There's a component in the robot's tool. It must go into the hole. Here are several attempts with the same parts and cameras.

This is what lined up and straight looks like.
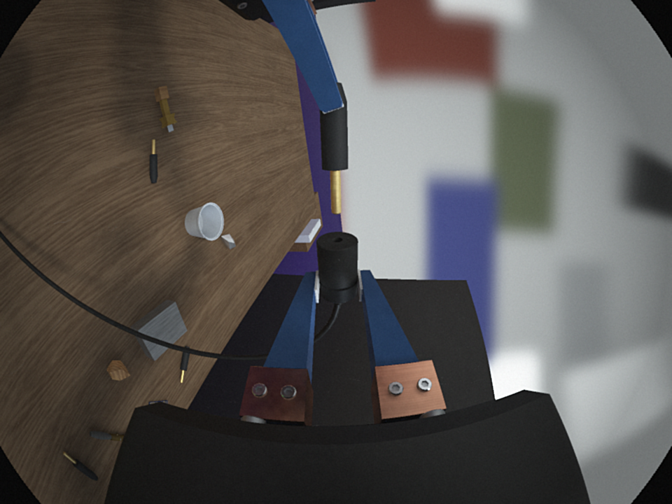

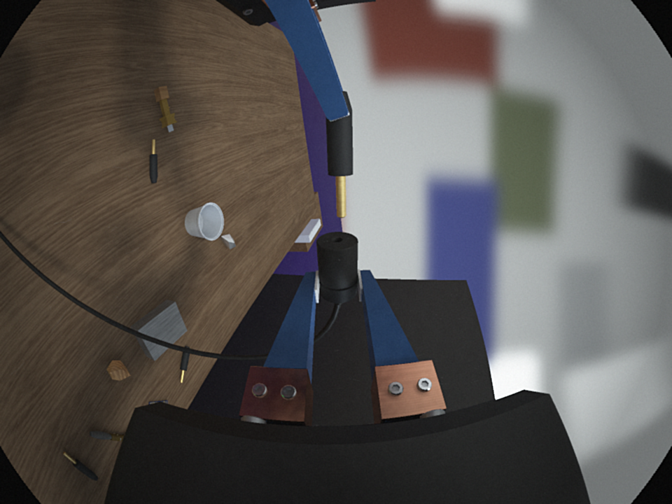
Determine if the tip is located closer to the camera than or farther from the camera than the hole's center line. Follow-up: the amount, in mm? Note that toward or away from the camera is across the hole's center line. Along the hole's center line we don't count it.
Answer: 3 mm farther
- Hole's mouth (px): [337, 239]

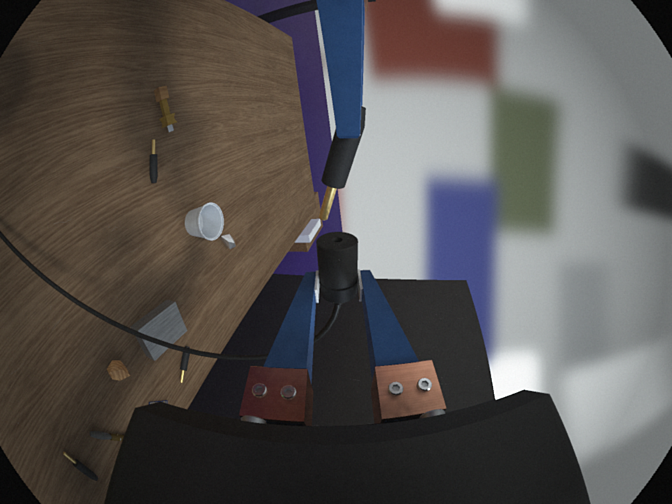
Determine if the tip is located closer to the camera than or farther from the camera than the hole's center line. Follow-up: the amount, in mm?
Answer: 9 mm farther
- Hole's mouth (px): [337, 239]
